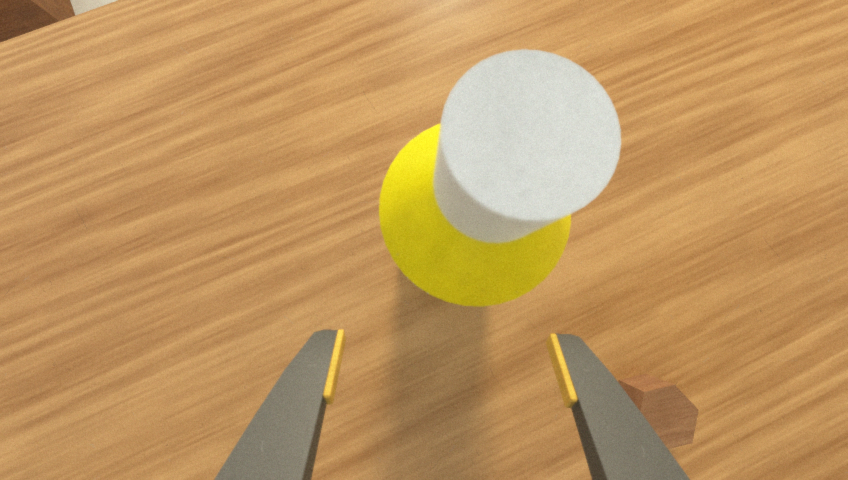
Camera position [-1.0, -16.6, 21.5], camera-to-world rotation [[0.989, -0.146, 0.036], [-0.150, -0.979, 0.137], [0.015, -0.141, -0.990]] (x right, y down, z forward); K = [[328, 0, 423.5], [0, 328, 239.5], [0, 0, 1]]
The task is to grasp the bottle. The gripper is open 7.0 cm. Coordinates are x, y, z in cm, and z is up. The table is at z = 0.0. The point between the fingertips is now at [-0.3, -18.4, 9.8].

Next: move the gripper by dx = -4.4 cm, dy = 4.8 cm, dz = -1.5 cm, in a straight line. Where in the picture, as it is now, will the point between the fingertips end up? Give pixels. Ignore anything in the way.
[317, 226]

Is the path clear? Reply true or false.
false

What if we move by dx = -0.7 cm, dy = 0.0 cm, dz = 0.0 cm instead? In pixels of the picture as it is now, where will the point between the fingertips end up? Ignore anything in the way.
[428, 339]

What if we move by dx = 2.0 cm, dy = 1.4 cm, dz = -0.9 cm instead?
[491, 287]

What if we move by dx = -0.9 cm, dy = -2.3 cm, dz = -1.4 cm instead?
[429, 395]

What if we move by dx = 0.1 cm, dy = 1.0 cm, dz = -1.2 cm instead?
[443, 304]
